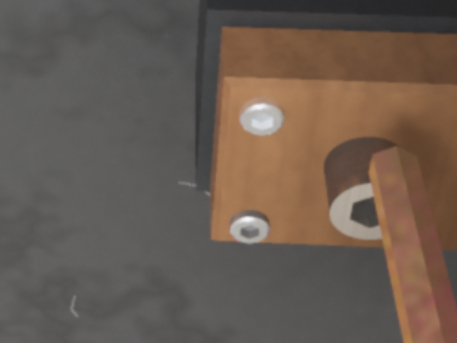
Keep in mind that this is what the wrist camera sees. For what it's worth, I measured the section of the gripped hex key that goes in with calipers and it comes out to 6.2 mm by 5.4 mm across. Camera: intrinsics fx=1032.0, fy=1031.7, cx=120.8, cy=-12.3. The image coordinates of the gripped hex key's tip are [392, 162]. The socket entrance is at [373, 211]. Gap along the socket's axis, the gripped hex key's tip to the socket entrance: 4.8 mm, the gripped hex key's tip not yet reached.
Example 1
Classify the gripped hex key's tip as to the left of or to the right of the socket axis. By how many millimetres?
3.5 mm right
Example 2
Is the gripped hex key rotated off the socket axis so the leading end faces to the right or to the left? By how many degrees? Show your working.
Leading end at [392, 162]
20 mm back along its center line: [422, 293]
If it were straight, that would be at [420, 299]
The difference has a component of 3.3 px to the right
At about 9.53 px/mm, that's 3.3 / 9.53 = 0.3 mm
Its rear end leans asin(0.3 / 20) = 1° that way, so its leading end points to the left
Answer: 1° left
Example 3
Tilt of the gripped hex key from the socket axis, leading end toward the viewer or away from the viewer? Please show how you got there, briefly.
Leading end at [392, 162]
20 mm back along its center line: [422, 293]
If it were straight, that would be at [420, 299]
The difference has a component of 5.4 px toward the viewer
At about 5.62 px/mm, that's 5.4 / 5.62 = 1.0 mm
Its rear end leans asin(1.0 / 20) = 3° that way, so its leading end points away from the viewer
Answer: away
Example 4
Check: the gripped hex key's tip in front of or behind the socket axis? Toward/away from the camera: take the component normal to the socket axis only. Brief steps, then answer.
Leading end at [392, 162], socket at [373, 211]
Gap along the axis ≈ 4.8 mm
Pushed straight in, it lands at [386, 134]
Its miss has a component of 74.8 px toward the viewer
Scale that way ≈ 5.15 px/mm
Offset = 74.8 / 5.15 = 14.5 mm
Answer: in front
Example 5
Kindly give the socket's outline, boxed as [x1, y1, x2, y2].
[349, 196, 396, 227]
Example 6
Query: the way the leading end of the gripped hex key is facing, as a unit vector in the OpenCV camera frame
[0.05, -0.57, 0.82]
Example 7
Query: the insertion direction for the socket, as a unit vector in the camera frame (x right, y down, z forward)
[0.05, -0.61, 0.79]
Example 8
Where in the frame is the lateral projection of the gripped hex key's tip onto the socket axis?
[378, 240]
